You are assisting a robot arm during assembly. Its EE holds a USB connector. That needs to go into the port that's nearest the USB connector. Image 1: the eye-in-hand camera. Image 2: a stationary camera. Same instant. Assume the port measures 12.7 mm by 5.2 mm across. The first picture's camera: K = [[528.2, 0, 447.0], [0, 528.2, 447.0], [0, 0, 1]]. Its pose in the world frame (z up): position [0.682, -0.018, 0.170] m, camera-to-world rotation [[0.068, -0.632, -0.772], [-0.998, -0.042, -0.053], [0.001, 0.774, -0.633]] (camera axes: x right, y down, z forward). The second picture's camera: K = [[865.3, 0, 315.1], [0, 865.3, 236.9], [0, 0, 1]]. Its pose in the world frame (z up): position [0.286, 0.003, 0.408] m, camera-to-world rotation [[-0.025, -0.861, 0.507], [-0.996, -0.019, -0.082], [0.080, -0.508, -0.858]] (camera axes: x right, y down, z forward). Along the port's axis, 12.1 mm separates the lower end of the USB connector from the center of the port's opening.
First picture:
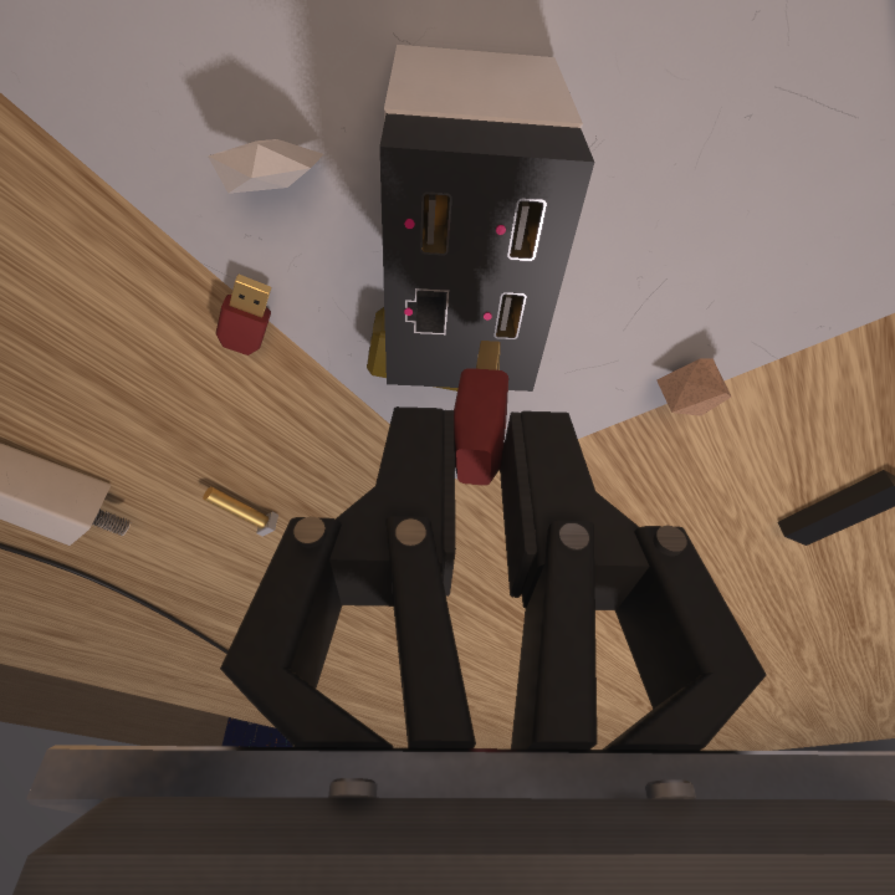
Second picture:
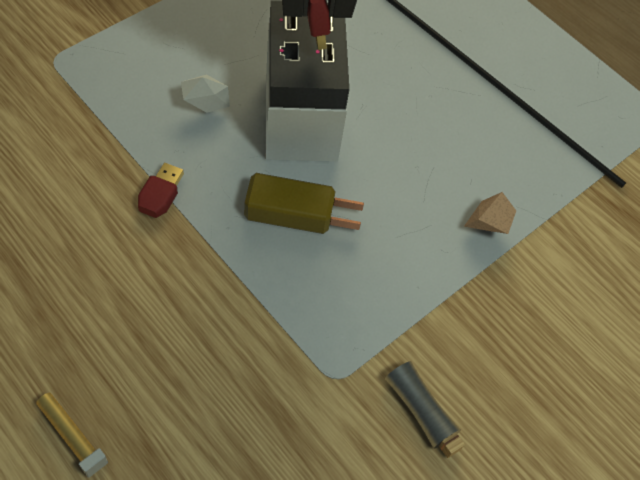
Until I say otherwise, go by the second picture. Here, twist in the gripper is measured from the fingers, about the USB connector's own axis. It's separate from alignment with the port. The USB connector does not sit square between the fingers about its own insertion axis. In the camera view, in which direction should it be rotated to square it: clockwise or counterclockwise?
Clockwise
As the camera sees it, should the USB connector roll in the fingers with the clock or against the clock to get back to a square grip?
with the clock
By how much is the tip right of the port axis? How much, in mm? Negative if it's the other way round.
-4.4
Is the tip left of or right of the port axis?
left
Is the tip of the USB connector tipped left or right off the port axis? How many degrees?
right, 9 deg
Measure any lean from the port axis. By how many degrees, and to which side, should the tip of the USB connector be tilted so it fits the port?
9° to the left
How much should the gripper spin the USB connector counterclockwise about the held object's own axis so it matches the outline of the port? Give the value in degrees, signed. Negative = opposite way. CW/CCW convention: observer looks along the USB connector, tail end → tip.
-7
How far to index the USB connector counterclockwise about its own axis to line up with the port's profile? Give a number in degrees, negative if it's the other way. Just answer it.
-7
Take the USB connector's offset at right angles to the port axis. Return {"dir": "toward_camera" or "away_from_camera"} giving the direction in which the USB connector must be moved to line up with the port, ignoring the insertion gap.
{"dir": "away_from_camera"}
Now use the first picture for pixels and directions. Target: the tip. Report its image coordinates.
(490, 360)
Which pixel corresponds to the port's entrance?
(509, 316)
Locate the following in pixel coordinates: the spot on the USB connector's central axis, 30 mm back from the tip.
(475, 459)
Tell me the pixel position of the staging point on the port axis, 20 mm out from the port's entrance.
(516, 373)
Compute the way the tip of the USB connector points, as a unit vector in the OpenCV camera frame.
[0.15, -0.76, 0.64]
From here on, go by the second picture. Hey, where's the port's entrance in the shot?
(327, 52)
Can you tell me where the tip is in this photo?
(320, 41)
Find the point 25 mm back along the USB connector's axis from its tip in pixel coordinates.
(317, 5)
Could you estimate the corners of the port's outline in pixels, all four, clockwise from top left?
(322, 43), (332, 43), (333, 61), (323, 61)
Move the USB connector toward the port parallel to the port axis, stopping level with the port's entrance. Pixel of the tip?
(318, 57)
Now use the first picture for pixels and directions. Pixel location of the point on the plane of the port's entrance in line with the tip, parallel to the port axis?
(487, 328)
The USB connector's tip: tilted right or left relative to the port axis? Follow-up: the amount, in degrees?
right, 9 deg
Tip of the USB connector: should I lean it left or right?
Left.
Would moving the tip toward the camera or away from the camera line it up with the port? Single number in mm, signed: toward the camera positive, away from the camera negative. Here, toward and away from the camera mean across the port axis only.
2.6
